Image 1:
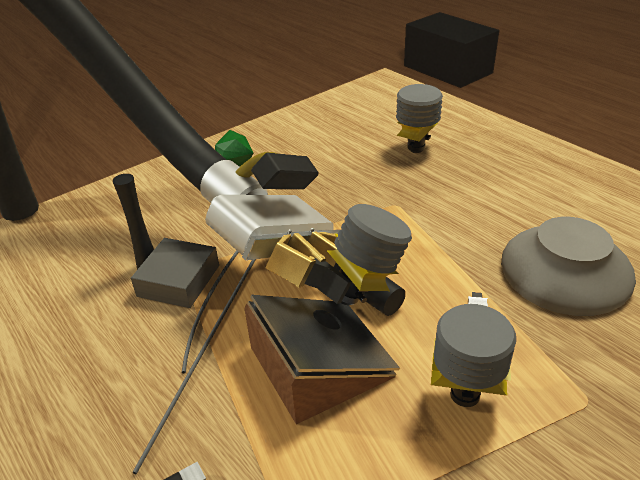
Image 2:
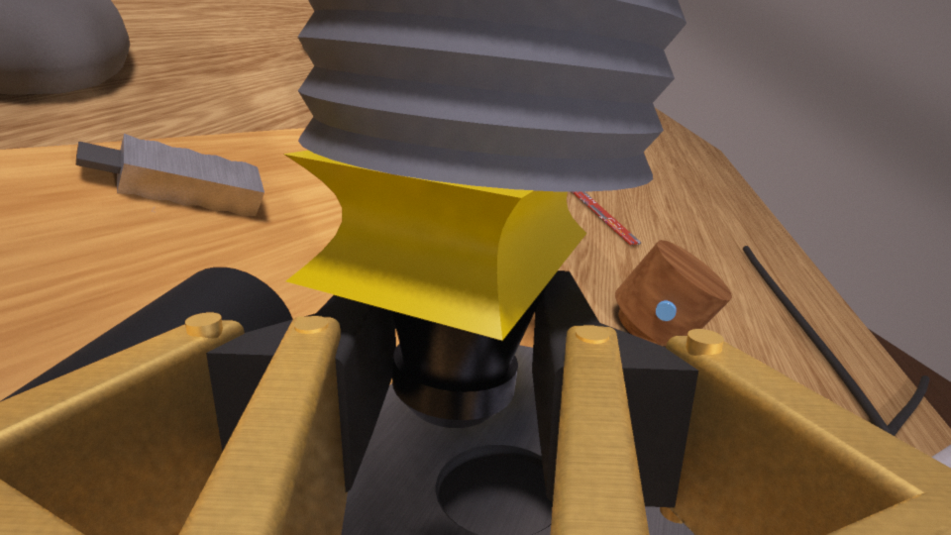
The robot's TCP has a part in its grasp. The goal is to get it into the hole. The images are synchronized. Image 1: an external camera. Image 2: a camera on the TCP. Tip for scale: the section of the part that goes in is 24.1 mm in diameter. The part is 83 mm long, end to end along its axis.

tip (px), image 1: (344, 299)
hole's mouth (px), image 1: (327, 319)
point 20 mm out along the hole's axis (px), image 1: (337, 301)
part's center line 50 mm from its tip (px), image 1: (366, 253)
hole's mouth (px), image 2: (501, 486)
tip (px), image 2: (451, 401)
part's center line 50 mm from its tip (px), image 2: (477, 149)
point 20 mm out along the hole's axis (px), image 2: (504, 405)
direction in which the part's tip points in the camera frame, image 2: [-0.10, 0.93, 0.34]
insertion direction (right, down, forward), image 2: [-0.02, 0.94, 0.34]
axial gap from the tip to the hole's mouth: 20.6 mm
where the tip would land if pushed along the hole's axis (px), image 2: (451, 484)
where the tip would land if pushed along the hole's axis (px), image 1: (334, 317)
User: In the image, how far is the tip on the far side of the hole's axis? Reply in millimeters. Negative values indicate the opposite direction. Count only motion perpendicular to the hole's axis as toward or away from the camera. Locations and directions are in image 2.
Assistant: 0.2
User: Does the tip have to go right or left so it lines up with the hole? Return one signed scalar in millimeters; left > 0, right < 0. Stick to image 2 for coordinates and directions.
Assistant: -10.6
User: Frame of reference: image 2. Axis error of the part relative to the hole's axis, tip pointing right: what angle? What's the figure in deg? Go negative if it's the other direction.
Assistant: -5
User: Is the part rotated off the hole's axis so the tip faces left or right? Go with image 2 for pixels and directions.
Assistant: left
